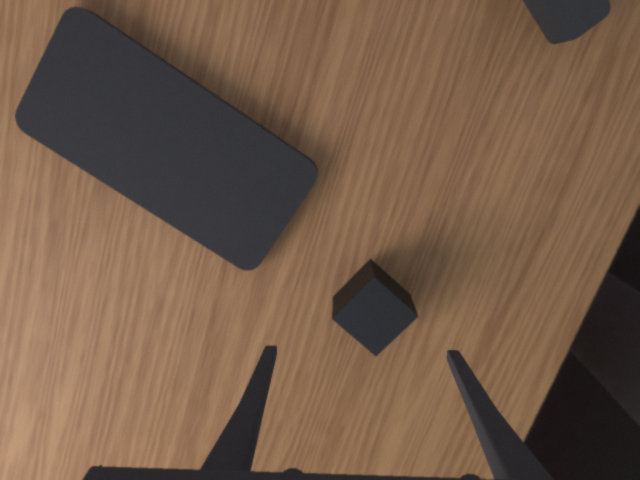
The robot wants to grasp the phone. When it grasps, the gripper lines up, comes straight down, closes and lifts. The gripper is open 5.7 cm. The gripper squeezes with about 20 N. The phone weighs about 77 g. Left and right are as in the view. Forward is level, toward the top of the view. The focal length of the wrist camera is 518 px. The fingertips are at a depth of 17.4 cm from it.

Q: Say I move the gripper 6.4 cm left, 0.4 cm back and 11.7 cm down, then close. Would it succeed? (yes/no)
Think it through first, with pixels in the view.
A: Open fingertips: [186, 257] and [288, 259]
Their height above the table: 0.7 cm
Way in: clear.
The fingers overlap it by 0.2 cm from their tips.
They meet a corner or a slope.
That's too steep for friction to hold.
Answer: no
